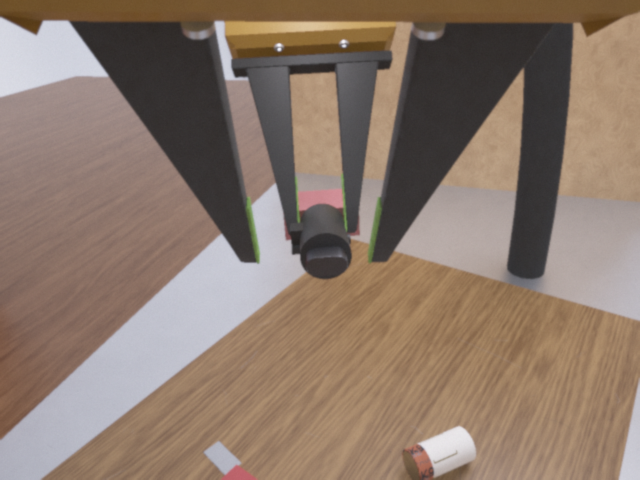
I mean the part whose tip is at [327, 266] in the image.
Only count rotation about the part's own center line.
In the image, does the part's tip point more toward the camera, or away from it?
toward
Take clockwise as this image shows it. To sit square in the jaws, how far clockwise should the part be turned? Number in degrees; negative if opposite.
0
